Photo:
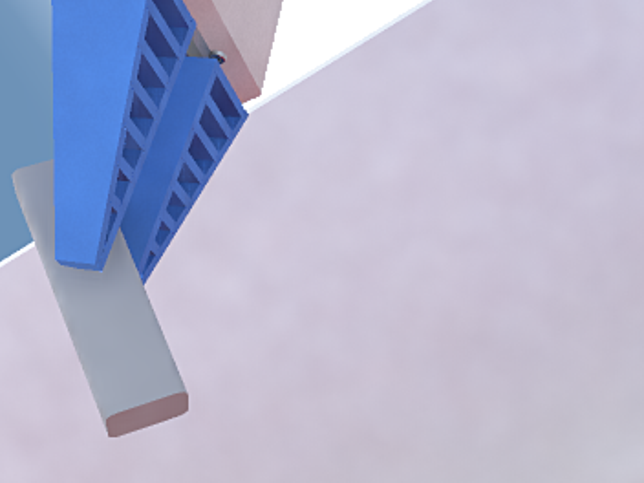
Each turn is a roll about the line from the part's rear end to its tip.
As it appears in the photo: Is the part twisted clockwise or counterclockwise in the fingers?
clockwise
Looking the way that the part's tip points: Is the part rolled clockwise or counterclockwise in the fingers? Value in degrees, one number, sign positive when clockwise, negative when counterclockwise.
-19
